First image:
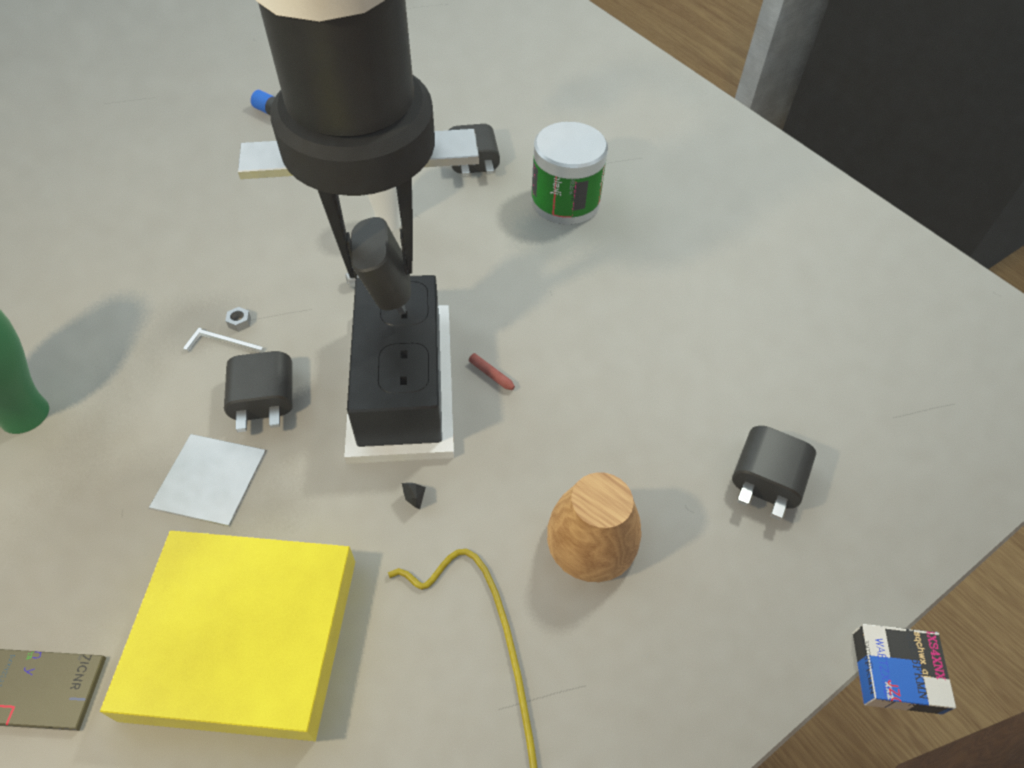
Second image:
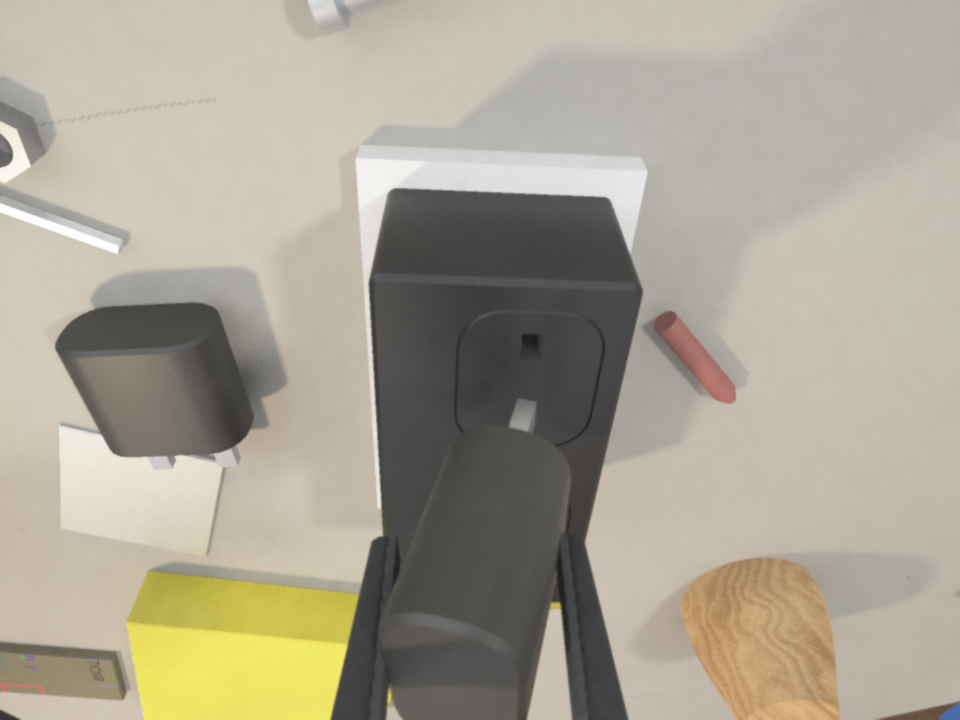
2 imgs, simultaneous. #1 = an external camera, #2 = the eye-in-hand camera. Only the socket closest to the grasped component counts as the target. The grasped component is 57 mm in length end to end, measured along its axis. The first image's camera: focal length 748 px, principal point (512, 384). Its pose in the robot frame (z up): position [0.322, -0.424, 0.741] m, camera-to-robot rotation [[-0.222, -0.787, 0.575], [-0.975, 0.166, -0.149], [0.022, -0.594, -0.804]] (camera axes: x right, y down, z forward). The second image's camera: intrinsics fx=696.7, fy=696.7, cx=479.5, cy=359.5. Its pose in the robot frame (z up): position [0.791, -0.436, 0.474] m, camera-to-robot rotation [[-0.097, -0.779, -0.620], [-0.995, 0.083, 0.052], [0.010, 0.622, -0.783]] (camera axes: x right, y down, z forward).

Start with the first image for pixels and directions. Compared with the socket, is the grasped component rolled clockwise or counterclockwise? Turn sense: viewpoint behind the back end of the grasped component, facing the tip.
Counterclockwise
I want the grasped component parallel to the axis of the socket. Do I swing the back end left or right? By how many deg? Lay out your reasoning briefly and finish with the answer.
Tip at (401, 298)
50 mm back along its center line: (373, 250)
If it were straight, that would be at (394, 244)
The difference has a component of 21.7 px left
At about 1.61 px/mm, that's 21.7 / 1.61 = 13.5 mm
Its back end leans asin(13.5 / 50) = 16° that way, so its tip points right
Answer: Right, 16 degrees
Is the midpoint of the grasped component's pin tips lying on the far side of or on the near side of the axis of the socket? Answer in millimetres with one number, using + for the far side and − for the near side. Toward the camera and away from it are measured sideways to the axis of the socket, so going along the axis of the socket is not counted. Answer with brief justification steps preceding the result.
The first image: tip at (401, 298), socket at (404, 303)
The second image: tip at (525, 443), socket at (526, 384)
Let g be the gap along the axis, d the offset away from the first image's camera, and s the offset to the right in the first image
s ≈ -1.3 mm
In the first image it looks 3.2 mm out along the axis: 0.68 g + 0.73 d = 3.2
In the second image it looks 13.3 mm out along the axis: 0.65 g - 0.76 d + 0.04 s = 13.3
Solving: g = 12.3 mm, d = -7.1 mm
Answer: -7.1
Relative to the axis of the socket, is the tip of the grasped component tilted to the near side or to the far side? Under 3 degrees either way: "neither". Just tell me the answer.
neither
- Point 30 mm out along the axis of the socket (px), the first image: (400, 272)
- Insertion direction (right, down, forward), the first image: [-0.02, 0.59, 0.80]
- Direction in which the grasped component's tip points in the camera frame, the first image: [0.24, 0.51, 0.83]
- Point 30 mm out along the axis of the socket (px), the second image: (536, 482)
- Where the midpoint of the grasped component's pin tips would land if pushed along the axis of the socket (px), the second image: (522, 407)
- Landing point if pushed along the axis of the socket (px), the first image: (403, 310)
